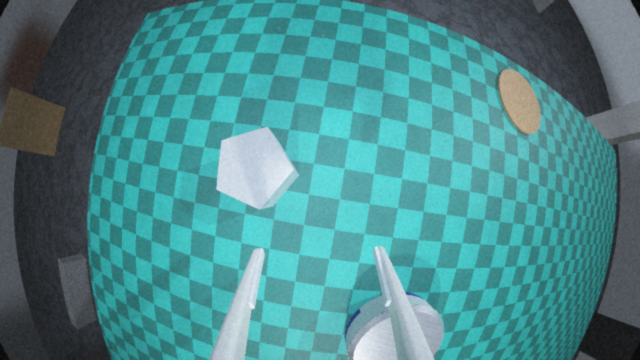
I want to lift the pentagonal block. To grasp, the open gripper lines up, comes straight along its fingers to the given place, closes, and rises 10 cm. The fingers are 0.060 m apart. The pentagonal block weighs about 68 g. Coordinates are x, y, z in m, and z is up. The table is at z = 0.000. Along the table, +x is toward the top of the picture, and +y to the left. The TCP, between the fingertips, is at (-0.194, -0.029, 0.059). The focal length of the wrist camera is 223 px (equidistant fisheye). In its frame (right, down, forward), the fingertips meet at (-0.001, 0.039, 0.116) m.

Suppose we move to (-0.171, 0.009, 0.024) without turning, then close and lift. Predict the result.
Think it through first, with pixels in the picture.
Open fingertips: (225, 205) and (307, 206)
Their height above the table: 0.024 m
Way in: clear.
The fingers overlap it by 0.005 m from their tips.
They only catch its edge, so the first finger pushes it aside.
Answer: A finger catches its edge, and pushes it aside.

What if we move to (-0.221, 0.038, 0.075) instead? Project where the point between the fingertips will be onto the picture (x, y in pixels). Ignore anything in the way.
(198, 298)

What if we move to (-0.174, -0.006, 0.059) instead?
(275, 215)

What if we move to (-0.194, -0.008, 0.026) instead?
(288, 239)

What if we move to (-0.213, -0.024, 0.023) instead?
(312, 265)
